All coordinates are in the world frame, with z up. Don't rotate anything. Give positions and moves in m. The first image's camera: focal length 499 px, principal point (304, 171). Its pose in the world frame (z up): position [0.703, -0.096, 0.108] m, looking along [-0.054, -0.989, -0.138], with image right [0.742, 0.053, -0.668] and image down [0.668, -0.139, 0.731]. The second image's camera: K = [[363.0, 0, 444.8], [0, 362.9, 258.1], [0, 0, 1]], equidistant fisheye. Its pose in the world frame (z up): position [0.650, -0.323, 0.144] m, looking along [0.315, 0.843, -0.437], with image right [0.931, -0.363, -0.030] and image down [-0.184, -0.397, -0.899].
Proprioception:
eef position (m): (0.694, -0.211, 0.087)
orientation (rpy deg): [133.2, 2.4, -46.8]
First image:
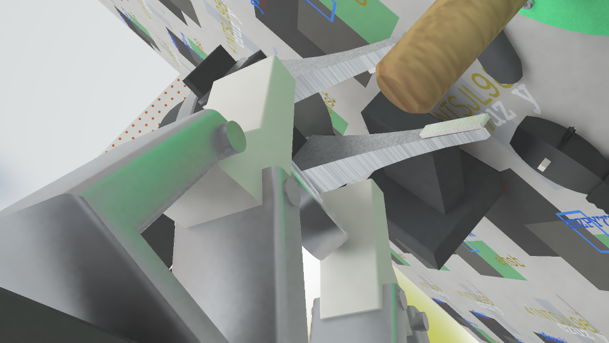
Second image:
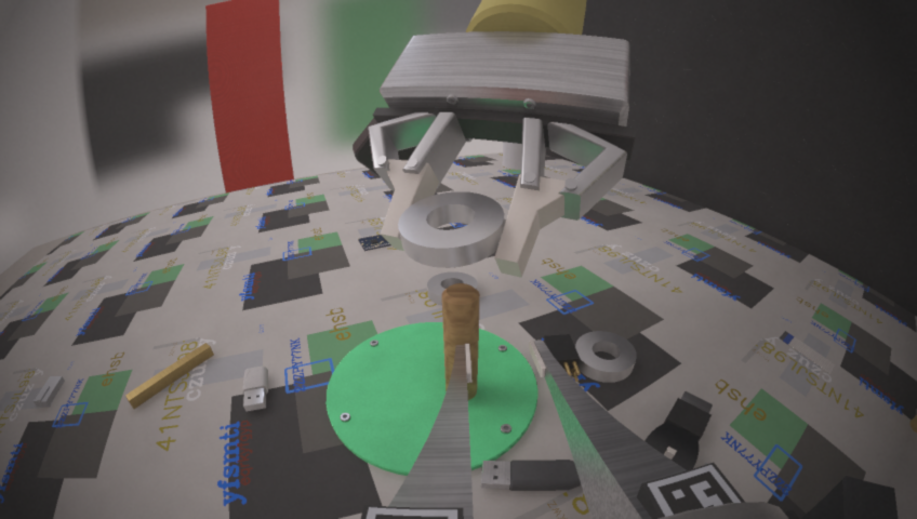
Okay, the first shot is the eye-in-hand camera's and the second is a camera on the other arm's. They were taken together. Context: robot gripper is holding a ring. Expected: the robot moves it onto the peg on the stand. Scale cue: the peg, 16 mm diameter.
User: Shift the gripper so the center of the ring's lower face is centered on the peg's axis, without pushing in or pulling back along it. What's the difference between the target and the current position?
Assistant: (0.005, 0.005, 0.000)

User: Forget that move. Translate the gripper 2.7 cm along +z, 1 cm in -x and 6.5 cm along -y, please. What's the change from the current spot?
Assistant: (-0.010, -0.065, 0.027)
